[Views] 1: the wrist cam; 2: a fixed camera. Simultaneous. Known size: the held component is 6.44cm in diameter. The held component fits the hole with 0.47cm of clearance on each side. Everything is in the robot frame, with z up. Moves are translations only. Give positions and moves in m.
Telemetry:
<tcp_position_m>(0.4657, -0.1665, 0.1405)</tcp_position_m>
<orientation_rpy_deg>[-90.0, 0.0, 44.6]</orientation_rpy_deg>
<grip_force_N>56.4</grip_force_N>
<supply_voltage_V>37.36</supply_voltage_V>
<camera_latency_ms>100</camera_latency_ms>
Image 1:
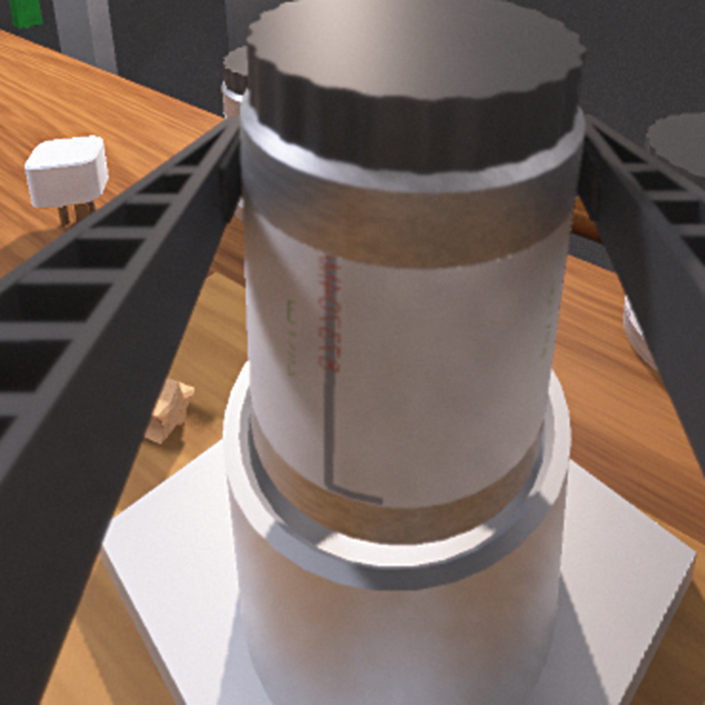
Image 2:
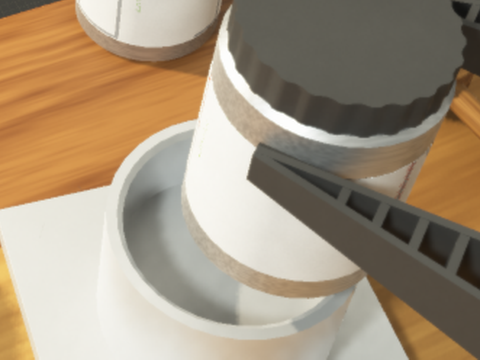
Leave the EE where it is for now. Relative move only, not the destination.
(0.0000, 0.0000, 0.0000)

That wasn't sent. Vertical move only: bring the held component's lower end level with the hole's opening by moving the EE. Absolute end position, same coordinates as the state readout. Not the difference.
(0.4657, -0.1665, 0.1256)
